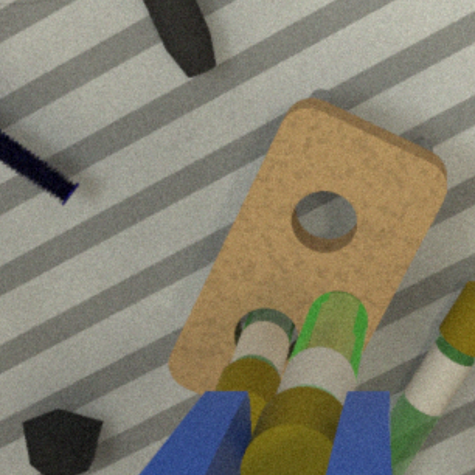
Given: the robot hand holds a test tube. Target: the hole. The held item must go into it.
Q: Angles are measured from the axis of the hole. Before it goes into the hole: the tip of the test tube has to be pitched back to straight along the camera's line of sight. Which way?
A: Toward the lens
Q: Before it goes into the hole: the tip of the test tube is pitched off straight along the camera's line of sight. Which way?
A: Away from the lens
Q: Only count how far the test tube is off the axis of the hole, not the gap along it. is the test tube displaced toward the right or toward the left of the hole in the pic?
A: toward the right
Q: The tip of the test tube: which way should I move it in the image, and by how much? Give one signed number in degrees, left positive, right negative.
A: 1.9°
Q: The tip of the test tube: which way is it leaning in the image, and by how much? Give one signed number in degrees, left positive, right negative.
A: -1.9°
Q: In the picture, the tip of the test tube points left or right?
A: right
